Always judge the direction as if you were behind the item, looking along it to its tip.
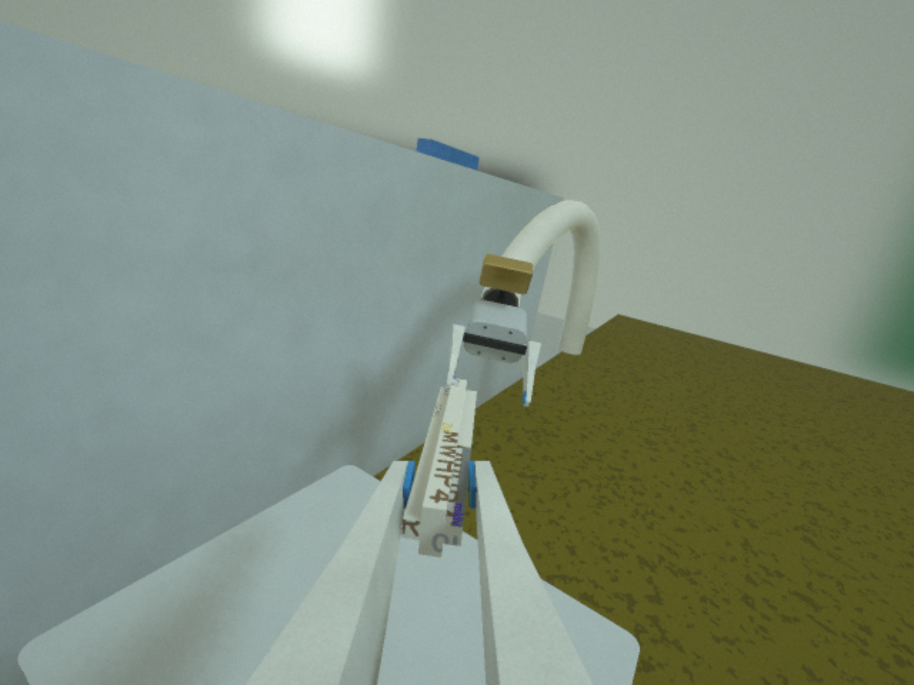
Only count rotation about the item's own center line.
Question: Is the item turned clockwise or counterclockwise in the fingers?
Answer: Clockwise

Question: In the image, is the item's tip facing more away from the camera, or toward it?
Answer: Away
